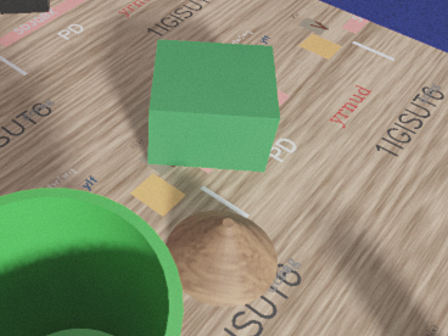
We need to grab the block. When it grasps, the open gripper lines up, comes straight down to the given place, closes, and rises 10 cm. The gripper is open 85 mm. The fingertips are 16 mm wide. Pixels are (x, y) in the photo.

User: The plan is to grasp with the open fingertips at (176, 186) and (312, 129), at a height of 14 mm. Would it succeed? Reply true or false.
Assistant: false
